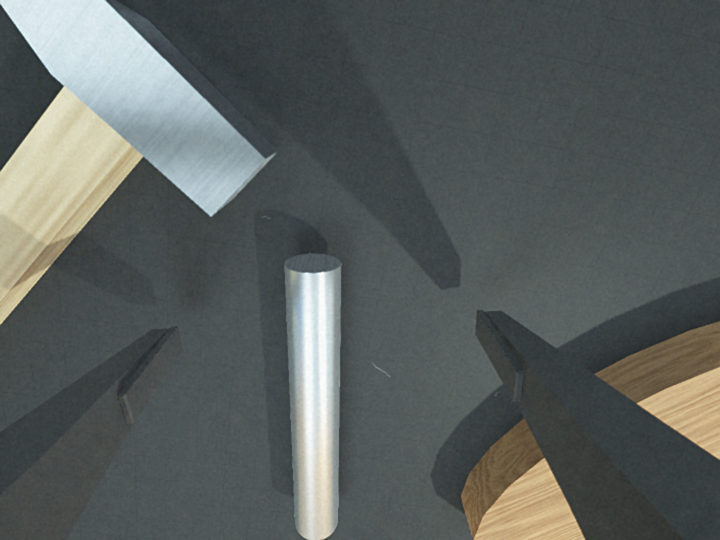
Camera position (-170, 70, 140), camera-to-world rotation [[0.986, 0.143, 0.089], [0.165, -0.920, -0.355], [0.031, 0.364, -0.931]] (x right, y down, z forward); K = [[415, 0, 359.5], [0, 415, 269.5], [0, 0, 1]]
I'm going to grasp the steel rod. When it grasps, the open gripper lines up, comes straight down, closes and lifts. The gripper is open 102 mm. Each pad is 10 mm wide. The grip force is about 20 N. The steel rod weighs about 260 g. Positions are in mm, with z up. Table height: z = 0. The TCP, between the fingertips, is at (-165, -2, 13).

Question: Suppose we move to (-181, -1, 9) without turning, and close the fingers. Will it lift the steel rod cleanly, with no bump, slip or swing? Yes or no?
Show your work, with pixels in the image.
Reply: Open fingertips: (139, 323) and (428, 307)
Their height above the table: 9 mm
Way in: clear.
The fingers overlap it by 10 mm from their tips.
Width at the pads: 18 mm
Once gripped, the pads press on it head-on.
Weight: about 260 g
Center of mass: (315, 408), 41 mm horizontally from the middle of where it's gripped
The pads can hold that.
Answer: Yes
